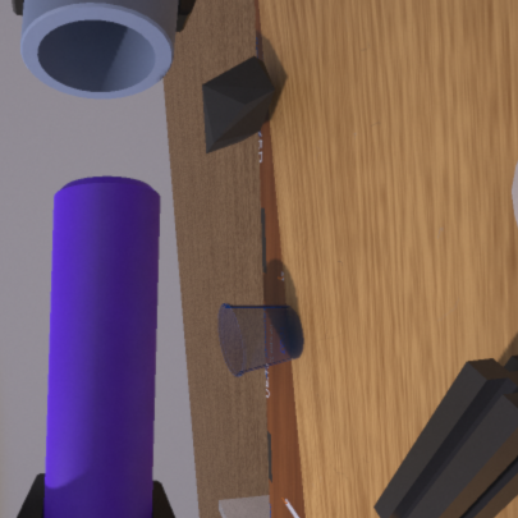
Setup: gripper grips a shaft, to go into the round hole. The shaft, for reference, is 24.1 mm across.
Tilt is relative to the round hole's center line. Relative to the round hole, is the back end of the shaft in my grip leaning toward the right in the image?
Yes
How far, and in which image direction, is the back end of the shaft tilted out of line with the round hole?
3° to the right
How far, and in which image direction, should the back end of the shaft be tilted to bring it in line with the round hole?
3° to the left
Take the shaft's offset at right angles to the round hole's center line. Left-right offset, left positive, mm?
-4.8 mm
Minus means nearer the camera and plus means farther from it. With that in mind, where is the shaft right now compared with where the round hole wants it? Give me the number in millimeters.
+8.8 mm
